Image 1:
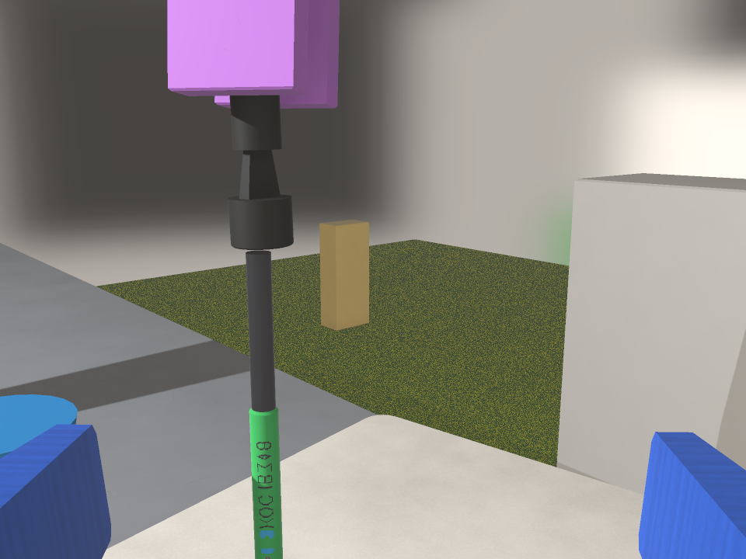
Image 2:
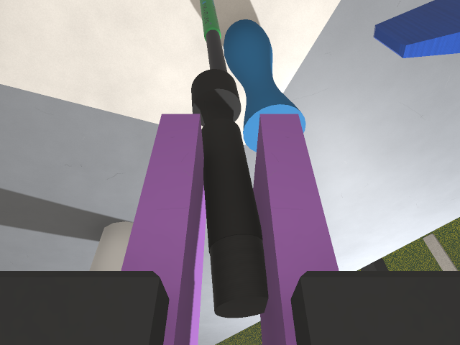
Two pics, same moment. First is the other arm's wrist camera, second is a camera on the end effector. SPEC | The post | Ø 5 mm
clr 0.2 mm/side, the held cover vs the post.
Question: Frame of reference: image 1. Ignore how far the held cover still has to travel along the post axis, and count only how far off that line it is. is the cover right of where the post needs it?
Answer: yes
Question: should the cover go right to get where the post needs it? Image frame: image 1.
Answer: no
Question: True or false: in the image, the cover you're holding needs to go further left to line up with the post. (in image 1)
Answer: True
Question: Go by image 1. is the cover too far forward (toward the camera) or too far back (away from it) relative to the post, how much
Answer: too far back, 2 mm
